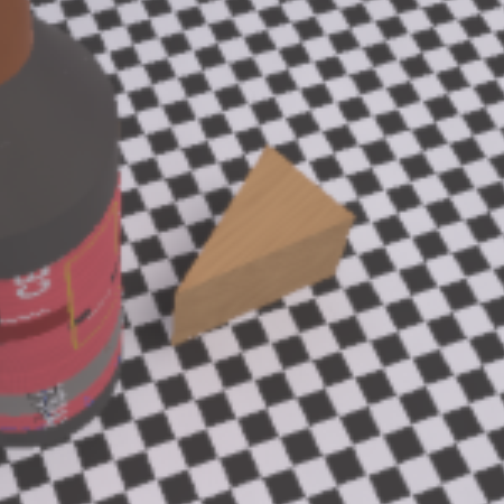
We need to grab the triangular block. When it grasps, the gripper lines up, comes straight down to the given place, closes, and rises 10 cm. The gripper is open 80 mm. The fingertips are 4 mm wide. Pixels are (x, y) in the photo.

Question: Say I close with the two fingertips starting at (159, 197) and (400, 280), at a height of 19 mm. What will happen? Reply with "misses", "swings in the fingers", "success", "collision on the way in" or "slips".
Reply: success
